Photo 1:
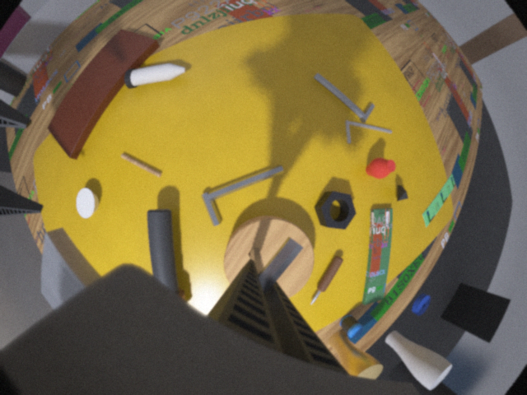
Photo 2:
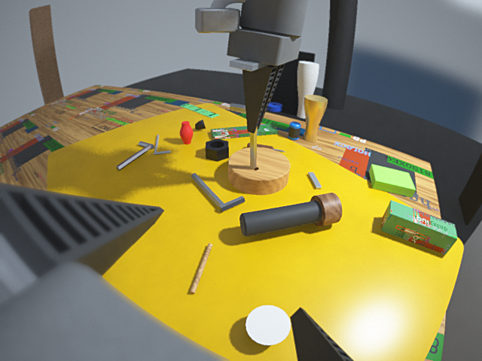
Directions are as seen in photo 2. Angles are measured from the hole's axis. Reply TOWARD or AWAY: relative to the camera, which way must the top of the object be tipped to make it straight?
AWAY
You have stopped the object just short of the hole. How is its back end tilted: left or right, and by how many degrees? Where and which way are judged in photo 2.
Left, 2.1°
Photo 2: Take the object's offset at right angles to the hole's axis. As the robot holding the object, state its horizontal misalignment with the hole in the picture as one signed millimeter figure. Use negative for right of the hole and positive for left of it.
+2.8 mm
